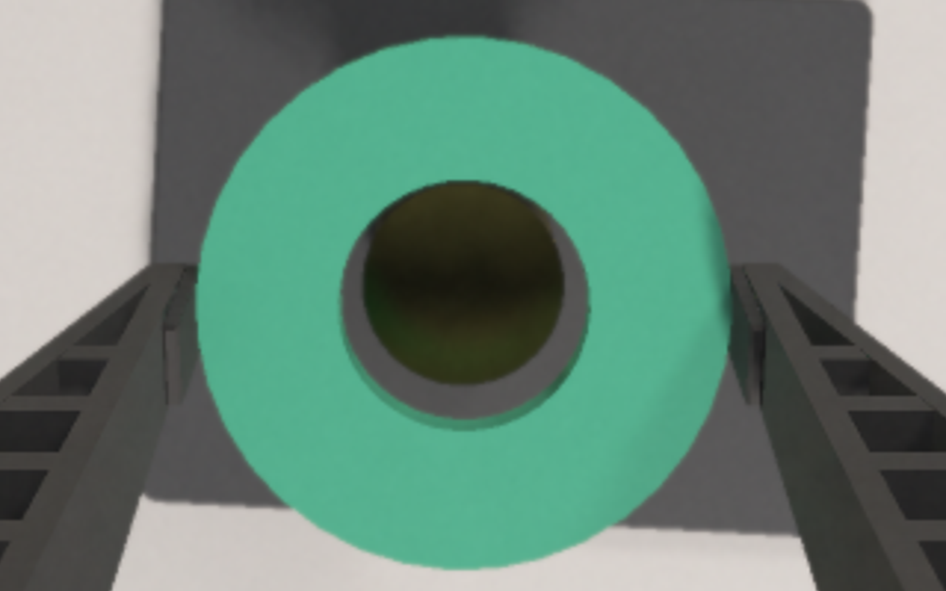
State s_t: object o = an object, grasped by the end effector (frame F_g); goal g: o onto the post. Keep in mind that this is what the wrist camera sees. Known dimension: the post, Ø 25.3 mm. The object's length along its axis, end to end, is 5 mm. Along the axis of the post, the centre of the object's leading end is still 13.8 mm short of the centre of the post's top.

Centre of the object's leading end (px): (464, 297)
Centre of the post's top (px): (463, 285)
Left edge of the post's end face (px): (361, 285)
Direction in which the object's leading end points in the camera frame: [0.00, -0.03, 1.00]
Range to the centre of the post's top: 20.9 cm
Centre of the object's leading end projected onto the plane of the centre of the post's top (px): (464, 274)
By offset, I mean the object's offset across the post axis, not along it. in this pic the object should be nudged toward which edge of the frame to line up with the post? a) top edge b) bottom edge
b
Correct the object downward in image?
Yes
